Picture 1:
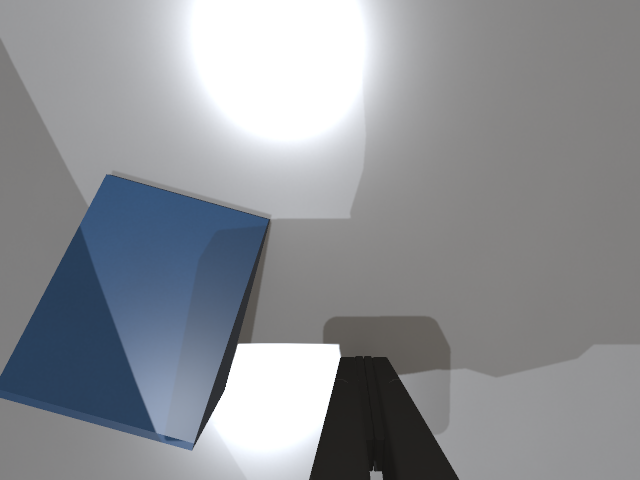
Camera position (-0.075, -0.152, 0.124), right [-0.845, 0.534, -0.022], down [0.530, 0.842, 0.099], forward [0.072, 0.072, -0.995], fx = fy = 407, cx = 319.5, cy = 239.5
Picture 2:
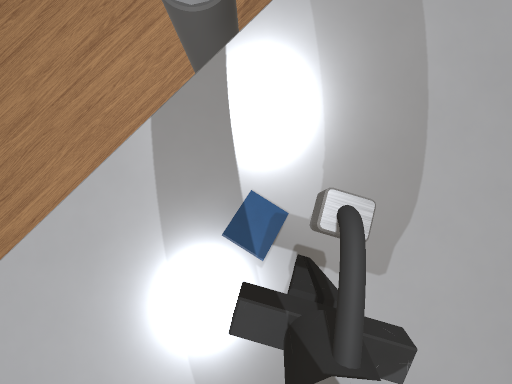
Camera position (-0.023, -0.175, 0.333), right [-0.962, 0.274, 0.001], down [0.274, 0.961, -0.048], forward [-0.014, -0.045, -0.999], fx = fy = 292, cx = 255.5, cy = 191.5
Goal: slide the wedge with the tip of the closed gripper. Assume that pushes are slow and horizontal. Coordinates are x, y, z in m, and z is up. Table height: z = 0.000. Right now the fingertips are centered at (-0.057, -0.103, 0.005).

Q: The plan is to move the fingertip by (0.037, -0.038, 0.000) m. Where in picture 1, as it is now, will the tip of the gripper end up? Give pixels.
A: (193, 328)

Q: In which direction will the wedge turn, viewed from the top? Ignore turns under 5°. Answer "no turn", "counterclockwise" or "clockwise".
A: no turn

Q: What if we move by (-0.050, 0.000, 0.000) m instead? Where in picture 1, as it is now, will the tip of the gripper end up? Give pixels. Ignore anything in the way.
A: (508, 282)

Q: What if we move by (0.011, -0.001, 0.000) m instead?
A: (330, 387)
